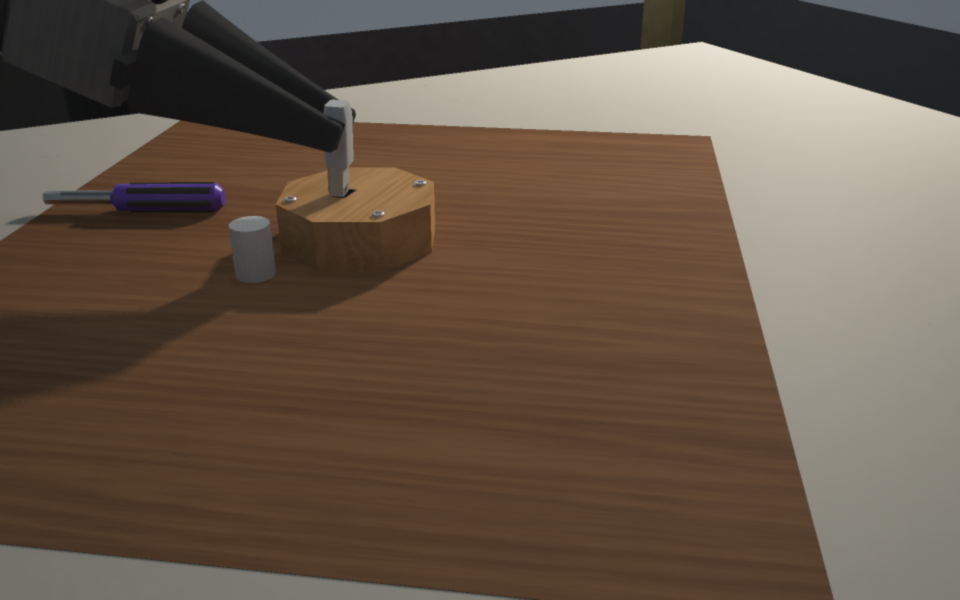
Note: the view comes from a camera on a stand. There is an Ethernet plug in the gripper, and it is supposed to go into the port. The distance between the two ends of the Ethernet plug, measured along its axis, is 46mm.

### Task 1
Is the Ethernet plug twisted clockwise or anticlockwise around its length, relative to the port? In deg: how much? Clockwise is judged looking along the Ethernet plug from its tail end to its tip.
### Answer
Anticlockwise, 15°

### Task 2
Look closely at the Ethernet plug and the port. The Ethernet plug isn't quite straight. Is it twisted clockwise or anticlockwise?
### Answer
anticlockwise

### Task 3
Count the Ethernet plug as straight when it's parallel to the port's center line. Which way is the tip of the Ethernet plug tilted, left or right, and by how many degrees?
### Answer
Left, 2 degrees

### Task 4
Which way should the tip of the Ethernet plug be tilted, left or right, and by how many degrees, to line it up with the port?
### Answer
Right, 2 degrees

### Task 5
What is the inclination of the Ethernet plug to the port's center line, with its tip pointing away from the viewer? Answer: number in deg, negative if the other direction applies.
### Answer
0

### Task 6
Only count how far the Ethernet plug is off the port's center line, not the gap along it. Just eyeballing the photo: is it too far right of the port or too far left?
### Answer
It's too far left.

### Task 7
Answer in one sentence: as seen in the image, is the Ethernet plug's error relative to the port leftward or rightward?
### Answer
Its error is leftward.
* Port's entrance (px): (344, 193)
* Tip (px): (340, 192)
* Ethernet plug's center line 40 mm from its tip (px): (337, 114)
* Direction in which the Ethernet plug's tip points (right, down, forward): [-0.04, 0.88, 0.47]
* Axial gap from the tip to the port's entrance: 1.3 mm
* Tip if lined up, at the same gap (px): (343, 190)
